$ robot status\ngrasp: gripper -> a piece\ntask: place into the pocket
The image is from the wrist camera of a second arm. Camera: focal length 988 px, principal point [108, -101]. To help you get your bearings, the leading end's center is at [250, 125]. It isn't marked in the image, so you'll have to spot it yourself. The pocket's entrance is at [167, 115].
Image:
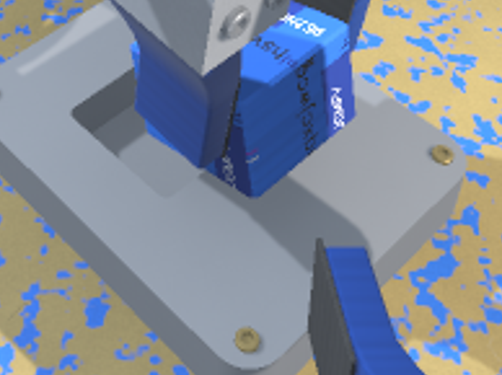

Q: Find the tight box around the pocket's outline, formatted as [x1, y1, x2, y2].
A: [66, 42, 270, 201]
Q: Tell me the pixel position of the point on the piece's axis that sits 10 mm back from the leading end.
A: [244, 84]
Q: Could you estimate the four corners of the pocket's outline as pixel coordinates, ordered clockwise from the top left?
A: [66, 112], [169, 42], [270, 119], [165, 201]
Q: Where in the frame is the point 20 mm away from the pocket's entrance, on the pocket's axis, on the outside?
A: [168, 49]
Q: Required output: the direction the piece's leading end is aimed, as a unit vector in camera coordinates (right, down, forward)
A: [0.18, 0.88, 0.44]
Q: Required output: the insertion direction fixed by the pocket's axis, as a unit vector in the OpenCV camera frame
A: [0.03, 0.80, 0.60]
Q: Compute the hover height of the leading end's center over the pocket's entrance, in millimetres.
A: 11.9
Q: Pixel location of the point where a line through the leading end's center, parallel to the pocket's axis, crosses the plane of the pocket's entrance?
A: [246, 164]
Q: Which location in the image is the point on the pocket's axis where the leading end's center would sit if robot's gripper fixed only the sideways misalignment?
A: [168, 76]
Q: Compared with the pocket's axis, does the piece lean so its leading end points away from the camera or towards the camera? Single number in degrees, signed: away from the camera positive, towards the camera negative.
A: -9
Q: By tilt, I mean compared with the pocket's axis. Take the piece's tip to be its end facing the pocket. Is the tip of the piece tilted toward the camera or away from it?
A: toward
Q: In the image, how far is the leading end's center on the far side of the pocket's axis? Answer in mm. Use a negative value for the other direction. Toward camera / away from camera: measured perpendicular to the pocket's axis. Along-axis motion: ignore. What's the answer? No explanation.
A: -11.1
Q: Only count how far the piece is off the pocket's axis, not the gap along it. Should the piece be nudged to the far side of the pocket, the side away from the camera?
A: Yes
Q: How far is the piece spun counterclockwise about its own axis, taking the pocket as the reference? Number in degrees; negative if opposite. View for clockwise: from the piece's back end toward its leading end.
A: 0
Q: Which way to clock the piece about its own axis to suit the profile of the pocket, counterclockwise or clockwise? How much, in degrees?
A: 0°
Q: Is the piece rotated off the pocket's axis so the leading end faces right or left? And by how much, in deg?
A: 10° right
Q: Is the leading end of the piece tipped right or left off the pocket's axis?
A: right
